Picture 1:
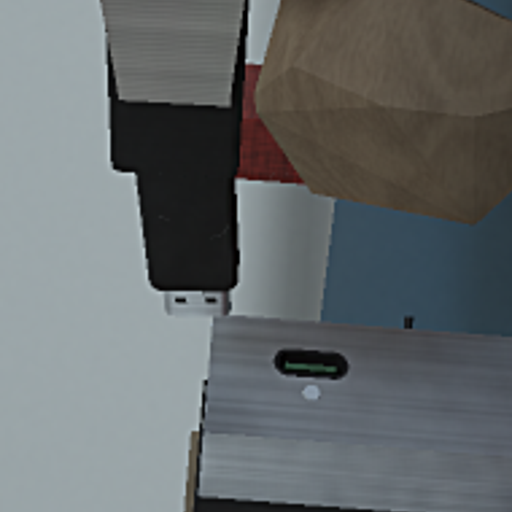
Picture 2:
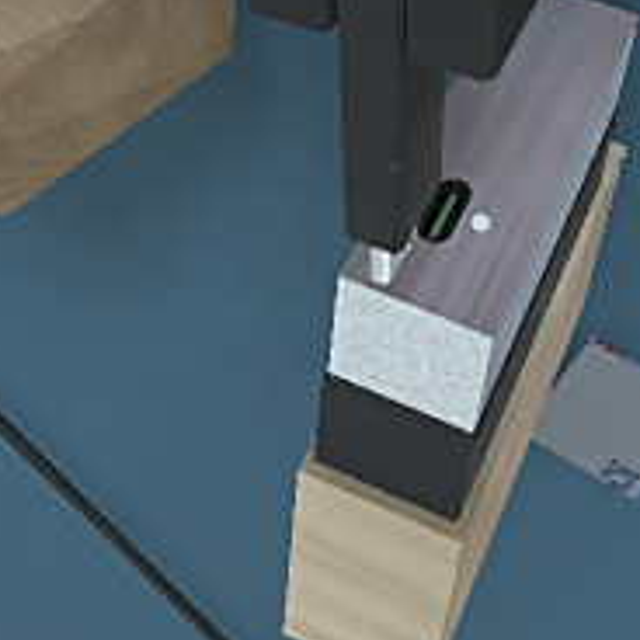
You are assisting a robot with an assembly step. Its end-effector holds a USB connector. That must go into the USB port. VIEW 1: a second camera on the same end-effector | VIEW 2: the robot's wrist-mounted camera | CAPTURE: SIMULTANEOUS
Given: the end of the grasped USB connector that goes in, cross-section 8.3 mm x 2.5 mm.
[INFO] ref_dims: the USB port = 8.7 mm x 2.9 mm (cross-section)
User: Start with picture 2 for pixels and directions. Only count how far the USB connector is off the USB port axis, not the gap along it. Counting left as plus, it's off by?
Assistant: 4.5 mm

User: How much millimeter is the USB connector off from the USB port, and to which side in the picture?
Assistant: 4.5 mm to the left

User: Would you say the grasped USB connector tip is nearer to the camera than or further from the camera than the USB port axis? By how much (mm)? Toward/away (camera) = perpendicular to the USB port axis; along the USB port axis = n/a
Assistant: 14.5 mm nearer

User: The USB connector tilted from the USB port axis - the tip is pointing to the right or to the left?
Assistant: right

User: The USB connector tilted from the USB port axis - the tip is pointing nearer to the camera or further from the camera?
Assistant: further
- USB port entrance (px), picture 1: (311, 364)
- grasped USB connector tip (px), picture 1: (198, 309)
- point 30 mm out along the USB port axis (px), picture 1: (341, 215)
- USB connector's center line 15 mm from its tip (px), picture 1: (191, 227)
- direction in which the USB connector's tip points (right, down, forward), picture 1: [0.03, 0.79, 0.61]
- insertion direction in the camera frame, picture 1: [-0.07, 0.76, 0.65]
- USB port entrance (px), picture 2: (444, 210)
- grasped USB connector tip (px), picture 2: (393, 250)
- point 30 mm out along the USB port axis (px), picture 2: (479, 3)
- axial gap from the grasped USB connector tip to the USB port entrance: 9.5 mm
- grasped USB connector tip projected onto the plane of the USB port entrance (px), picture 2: (385, 312)
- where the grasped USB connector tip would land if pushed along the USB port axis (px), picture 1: (195, 352)

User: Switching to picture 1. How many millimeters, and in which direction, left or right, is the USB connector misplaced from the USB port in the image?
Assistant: 15.2 mm, left
